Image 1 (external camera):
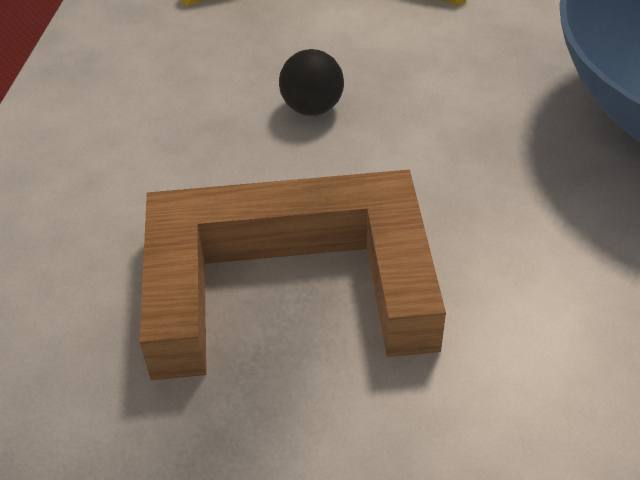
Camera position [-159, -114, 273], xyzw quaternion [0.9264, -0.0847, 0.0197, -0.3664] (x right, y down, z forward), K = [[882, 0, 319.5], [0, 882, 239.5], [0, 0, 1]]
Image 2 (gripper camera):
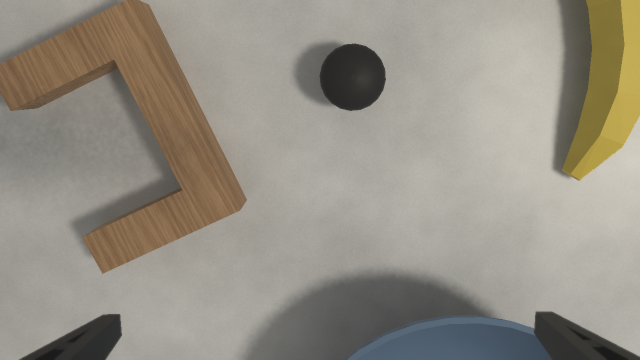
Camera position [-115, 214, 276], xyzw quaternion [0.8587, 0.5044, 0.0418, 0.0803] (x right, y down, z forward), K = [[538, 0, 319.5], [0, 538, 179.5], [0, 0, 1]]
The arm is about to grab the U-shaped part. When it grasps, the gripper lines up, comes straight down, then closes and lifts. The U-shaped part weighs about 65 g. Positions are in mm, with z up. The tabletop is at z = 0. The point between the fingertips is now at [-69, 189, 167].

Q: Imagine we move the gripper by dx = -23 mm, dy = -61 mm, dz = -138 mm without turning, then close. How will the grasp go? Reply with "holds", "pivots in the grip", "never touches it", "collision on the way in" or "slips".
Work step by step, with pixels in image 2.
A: Open fingertips: [96, 214] and [285, 213]
Their height above the table: 29 mm
Way in: clear.
Between the pads: nothing. They close 5 mm short of it.
Answer: never touches it
